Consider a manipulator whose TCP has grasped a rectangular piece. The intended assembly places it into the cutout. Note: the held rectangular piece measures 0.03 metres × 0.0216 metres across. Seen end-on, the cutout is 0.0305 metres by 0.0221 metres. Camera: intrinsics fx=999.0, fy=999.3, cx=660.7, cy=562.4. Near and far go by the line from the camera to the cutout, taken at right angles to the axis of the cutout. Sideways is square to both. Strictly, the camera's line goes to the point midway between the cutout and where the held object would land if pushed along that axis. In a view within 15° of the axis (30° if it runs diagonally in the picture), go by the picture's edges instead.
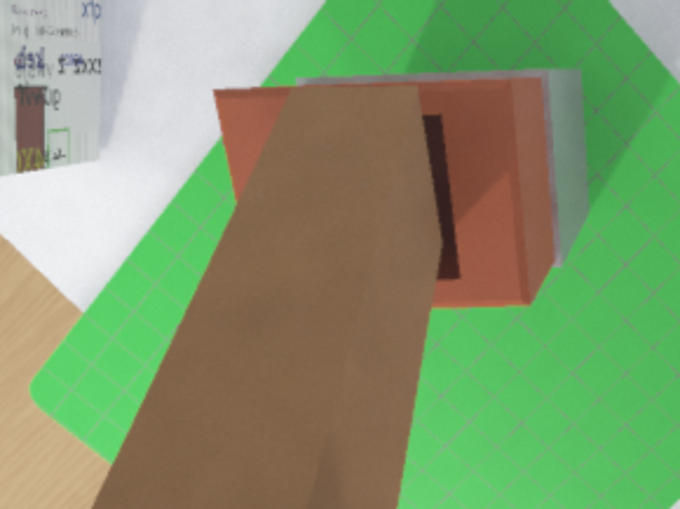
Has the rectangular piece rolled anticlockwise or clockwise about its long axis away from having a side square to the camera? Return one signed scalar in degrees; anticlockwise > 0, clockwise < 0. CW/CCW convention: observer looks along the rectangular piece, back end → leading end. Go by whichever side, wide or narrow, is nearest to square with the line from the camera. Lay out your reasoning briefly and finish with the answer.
Across its leading end, its midline runs from (312, 171) to (430, 169)
Square to the camera, that would run from (312, 146) to (428, 193)
So it's rolled about 26° anticlockwise
So: 26
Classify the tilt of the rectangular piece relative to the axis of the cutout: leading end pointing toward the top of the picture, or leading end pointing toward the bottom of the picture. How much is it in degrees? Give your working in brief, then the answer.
Leading end at (371, 170)
50 mm back along its center line: (327, 319)
If it were straight, that would be at (279, 202)
The difference has a component of 127.4 px toward the bottom of the picture
At about 7.44 px/mm, that's 127.4 / 7.44 = 17.1 mm
Its back end leans asin(17.1 / 50) = 20° that way, so its leading end points toward the top of the picture
So: Up, 20 degrees
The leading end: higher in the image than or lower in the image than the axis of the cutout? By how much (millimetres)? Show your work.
Leading end at (371, 170), cutout at (395, 201)
Gap along the axis ≈ 7.5 mm
Pushed straight in, it lands at (381, 166)
Its miss has a component of 37.3 px toward the top of the picture
Scale that way ≈ 5.68 px/mm
Offset = 37.3 / 5.68 = 6.6 mm
So: Higher, 6.6 mm
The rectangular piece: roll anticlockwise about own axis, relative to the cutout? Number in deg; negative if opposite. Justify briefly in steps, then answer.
Across its leading end, its midline runs from (312, 171) to (430, 169)
Matched to the cutout, that would run from (313, 173) to (430, 167)
So it's rolled about 2° clockwise
So: -2
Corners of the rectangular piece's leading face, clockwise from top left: (292, 87), (417, 85), (442, 243), (331, 245)
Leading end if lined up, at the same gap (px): (385, 206)
